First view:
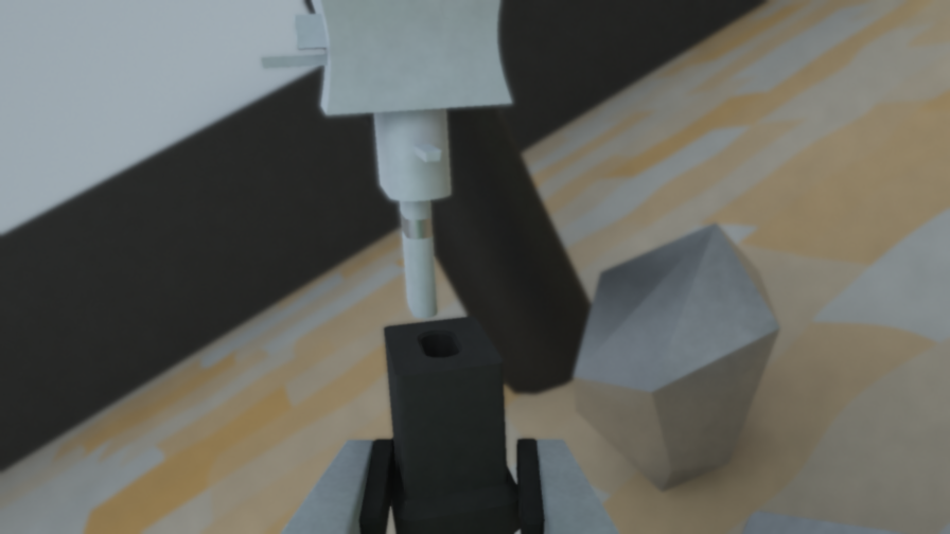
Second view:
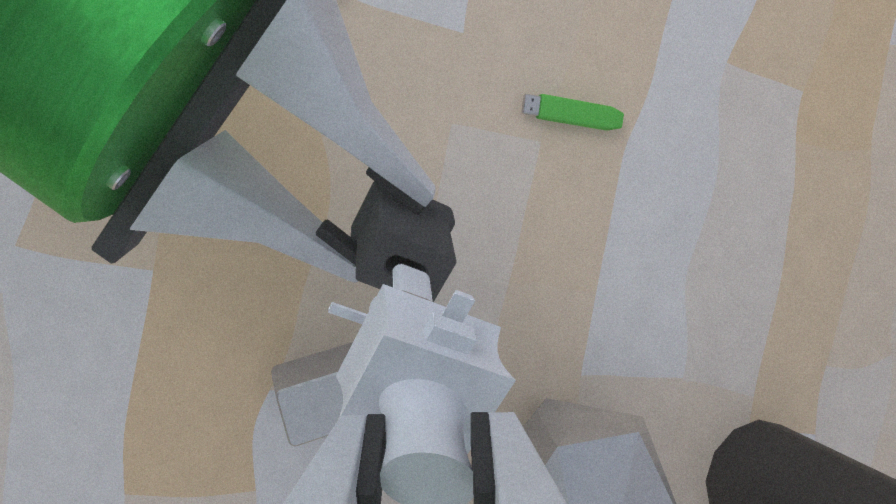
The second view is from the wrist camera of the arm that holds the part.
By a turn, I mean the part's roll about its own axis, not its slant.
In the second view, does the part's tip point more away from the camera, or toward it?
Away
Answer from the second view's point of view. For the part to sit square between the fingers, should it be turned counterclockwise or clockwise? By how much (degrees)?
27.3 deg counterclockwise
